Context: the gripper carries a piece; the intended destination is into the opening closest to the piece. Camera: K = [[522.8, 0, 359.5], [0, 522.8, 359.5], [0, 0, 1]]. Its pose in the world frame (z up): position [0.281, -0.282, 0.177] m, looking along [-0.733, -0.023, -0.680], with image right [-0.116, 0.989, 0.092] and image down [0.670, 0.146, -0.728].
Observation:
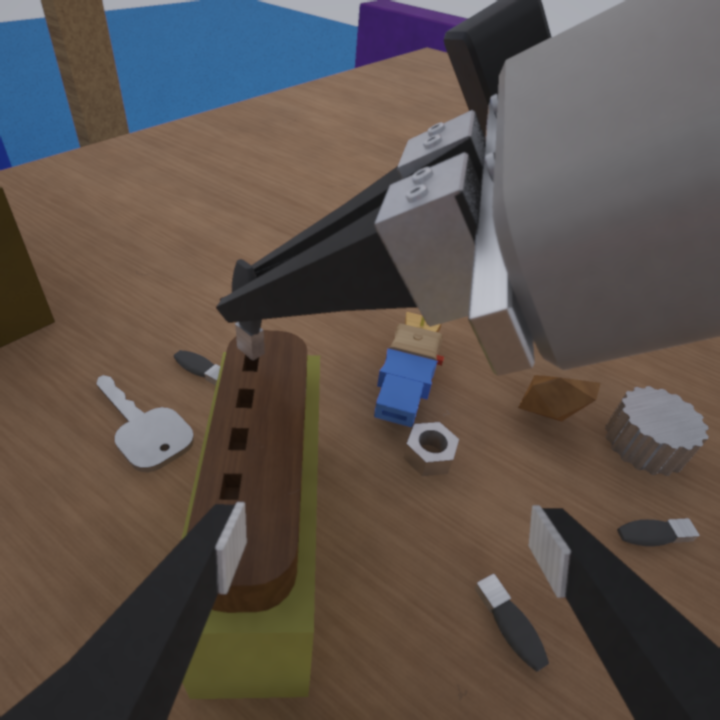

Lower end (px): x=251, y=351
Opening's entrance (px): x=251, y=362
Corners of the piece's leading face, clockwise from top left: x=237, y=348, x=249, y=341, x=264, y=354, x=252, y=360
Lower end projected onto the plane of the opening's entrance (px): x=252, y=366
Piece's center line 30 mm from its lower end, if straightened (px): x=245, y=264
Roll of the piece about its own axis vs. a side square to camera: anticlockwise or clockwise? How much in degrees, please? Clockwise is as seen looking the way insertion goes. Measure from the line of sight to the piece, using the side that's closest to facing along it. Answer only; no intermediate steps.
Anticlockwise, 34.5°
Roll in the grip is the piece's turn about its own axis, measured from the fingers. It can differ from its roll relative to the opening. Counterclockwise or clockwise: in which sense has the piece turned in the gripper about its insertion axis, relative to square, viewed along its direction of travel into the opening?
Clockwise
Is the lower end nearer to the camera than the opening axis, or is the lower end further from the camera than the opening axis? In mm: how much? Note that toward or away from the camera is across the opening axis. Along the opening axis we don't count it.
Nearer, 2 mm
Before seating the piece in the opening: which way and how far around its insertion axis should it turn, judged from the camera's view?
clockwise 43.8°
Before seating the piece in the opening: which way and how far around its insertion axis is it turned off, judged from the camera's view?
counterclockwise 43.8°
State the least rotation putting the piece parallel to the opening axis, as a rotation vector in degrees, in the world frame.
[0, 0, 0]
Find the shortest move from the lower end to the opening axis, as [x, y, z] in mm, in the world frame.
[-1.6, -0.8, 0.0]
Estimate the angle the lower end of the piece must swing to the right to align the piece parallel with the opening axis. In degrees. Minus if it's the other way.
-0.5
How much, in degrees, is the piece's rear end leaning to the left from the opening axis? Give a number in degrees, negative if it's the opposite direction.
0.5
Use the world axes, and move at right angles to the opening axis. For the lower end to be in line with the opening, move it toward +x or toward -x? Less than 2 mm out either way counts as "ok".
ok
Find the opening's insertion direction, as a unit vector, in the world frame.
[0.00, 0.00, -1.00]
